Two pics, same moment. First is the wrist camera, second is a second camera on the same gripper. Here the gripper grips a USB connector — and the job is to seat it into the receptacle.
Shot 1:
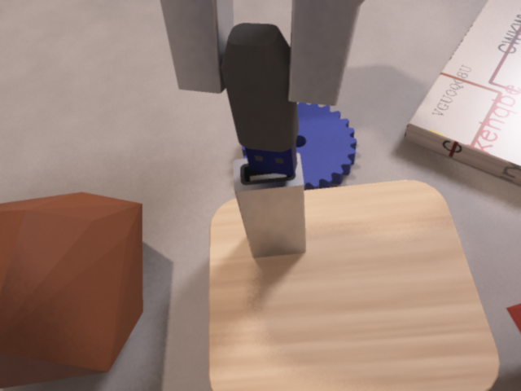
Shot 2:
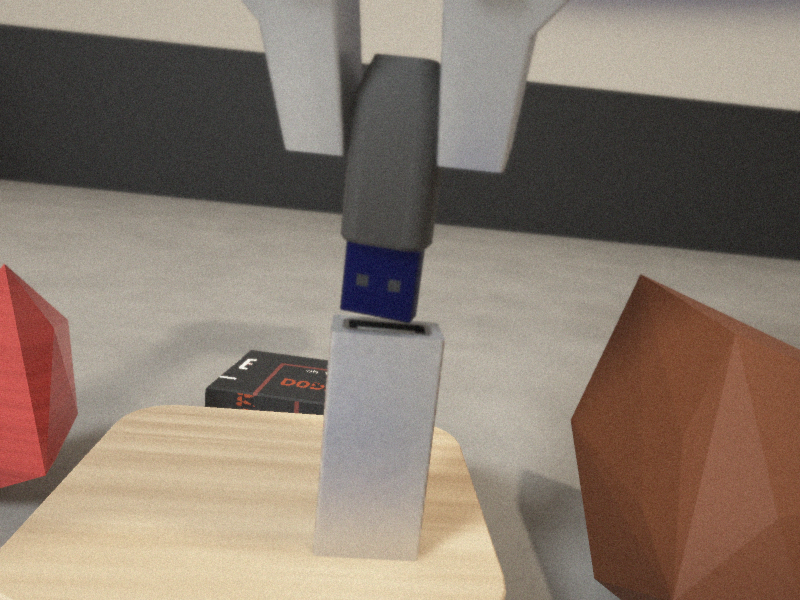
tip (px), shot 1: (273, 167)
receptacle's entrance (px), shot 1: (267, 172)
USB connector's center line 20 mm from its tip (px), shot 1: (264, 110)
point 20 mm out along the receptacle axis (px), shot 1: (259, 120)
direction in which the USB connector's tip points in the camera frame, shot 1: [0.12, 0.59, 0.80]
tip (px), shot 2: (378, 313)
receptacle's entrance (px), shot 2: (387, 326)
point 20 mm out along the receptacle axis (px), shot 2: (399, 205)
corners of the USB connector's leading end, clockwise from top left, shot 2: (339, 310), (348, 303), (416, 316), (410, 324)
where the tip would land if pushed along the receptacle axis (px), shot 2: (376, 325)
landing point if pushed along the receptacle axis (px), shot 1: (274, 171)
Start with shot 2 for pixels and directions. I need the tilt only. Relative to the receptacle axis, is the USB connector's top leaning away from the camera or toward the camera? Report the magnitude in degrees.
3 degrees toward
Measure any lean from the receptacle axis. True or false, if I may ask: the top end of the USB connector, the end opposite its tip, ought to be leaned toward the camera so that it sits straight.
False
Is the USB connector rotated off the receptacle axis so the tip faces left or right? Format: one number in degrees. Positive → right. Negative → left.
-1
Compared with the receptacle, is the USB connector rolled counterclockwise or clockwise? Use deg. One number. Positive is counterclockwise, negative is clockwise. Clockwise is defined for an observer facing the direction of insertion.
-18
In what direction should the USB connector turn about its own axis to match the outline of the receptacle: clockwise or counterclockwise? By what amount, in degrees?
18 degrees counterclockwise
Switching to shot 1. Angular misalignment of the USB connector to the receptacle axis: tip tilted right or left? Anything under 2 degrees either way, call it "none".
none
